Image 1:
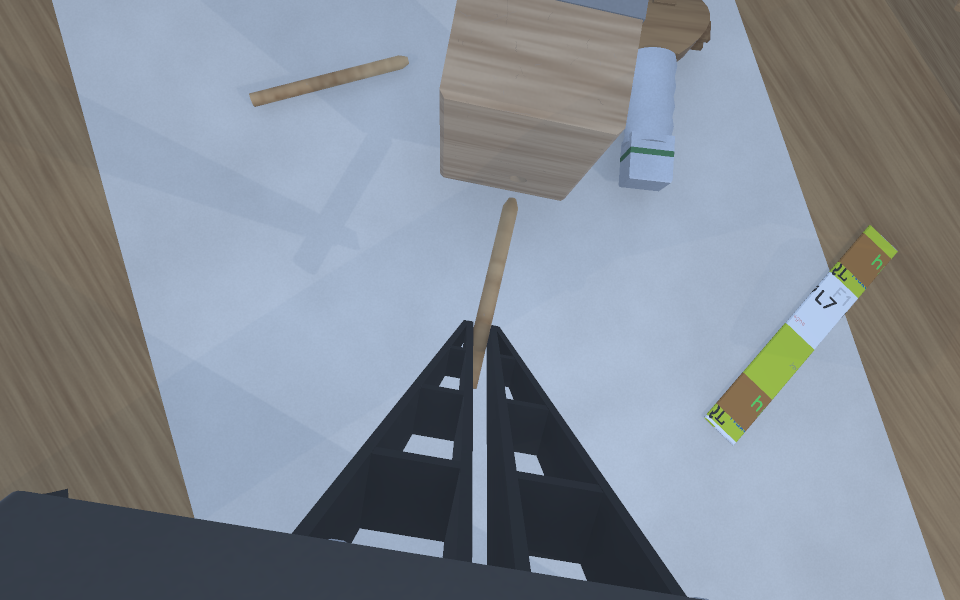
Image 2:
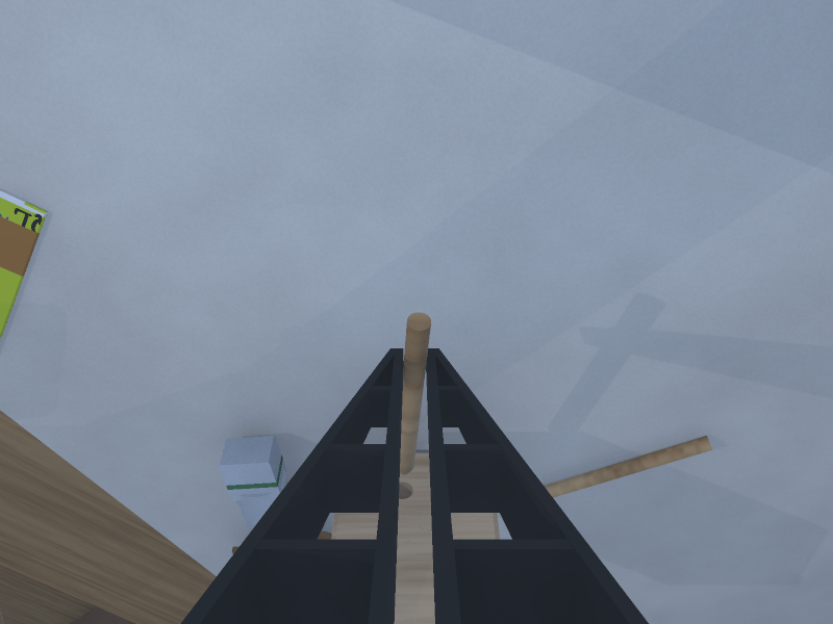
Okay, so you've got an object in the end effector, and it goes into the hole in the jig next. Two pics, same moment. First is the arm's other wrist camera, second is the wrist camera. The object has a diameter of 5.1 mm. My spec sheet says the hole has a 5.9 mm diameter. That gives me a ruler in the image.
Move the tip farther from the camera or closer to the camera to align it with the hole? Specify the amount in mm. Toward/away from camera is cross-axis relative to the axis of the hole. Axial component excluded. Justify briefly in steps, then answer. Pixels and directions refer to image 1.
Image 1: tip at (512, 199), hole at (518, 179)
Image 2: tip at (404, 470), hole at (402, 490)
Let g be the gap along the axis, d the offset away from image 1's camera, and s the offset to the right in image 1
s ≈ -0.6 mm
In image 1 it looks 6.6 mm out along the axis: 0.95 g + 0.32 d = 6.6
In image 2 it looks 5.4 mm out along the axis: 0.6 g + 0.8 d - 0.05 s = 5.4
Solving: g = 6.3 mm, d = 2.0 mm
So: closer, 2.0 mm

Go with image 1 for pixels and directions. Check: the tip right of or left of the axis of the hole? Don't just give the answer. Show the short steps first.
Tip at (512, 199), hole at (518, 179)
Gap along the axis ≈ 6.3 mm
Pushed straight in, it lands at (515, 180)
Its miss has a component of 1.9 px left
Scale that way ≈ 3.06 px/mm
Offset = 1.9 / 3.06 = 0.6 mm
So: left

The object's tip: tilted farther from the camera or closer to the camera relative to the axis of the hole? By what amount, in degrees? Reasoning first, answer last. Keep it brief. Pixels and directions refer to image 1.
If it were straight, the object would be seen about 73° from end-on
It's seen about 64° from end-on
Its tail end leans 73 - 64 = 9° closer to the camera, so its tip points farther from the camera
So: farther, 9 deg

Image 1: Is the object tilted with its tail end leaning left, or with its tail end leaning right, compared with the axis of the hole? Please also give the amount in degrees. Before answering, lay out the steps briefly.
Tip at (512, 199)
50 mm back along its center line: (477, 346)
If it were straight, that would be at (485, 350)
The difference has a component of 7.6 px left
At about 3.21 px/mm, that's 7.6 / 3.21 = 2.4 mm
Its tail end leans asin(2.4 / 50) = 3° that way, so its tip points right
So: left, 3 deg
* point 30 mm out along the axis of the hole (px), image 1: (501, 269)
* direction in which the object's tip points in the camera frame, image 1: [0.23, -0.94, 0.25]
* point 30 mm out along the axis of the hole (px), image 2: (401, 416)
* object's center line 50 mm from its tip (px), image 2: (415, 358)
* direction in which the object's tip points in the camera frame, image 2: [-0.06, 0.66, 0.74]
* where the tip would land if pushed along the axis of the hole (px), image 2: (404, 484)

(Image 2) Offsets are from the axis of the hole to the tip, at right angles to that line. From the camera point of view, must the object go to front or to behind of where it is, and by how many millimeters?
To front, 2.0 mm

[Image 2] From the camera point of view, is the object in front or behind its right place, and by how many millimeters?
Behind, 2.0 mm
